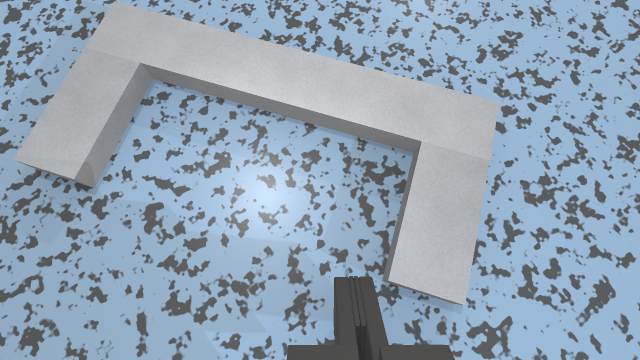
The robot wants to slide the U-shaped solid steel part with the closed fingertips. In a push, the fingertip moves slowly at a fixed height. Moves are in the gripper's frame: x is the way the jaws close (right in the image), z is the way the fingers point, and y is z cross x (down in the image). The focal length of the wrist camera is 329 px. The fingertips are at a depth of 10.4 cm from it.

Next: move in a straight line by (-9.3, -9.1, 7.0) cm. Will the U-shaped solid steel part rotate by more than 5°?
Yes

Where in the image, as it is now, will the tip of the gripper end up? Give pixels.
(124, 11)

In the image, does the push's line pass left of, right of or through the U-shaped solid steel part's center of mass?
Left of it

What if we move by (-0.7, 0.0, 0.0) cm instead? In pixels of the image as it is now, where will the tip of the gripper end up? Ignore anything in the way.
(330, 300)
